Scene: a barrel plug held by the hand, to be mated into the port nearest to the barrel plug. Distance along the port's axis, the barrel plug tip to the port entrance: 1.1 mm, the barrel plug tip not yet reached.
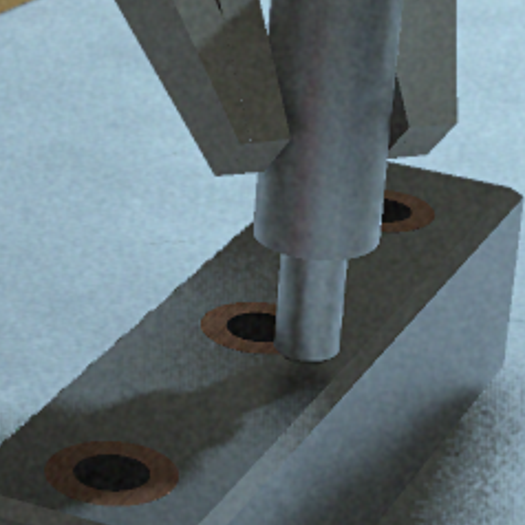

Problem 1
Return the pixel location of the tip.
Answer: [305, 355]

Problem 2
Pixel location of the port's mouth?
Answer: [260, 327]

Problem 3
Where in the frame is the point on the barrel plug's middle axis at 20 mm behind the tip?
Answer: [325, 132]

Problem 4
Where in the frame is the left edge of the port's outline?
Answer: [226, 324]

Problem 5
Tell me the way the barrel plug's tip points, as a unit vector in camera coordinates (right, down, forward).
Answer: [-0.05, 0.90, 0.42]

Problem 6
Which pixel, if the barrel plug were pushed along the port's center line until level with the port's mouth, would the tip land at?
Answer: [304, 366]

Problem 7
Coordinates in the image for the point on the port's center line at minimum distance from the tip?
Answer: [261, 316]

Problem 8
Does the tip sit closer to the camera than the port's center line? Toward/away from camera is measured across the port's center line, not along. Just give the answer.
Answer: Yes

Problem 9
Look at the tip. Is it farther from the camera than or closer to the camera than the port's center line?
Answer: Closer

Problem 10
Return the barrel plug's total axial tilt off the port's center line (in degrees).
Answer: 0
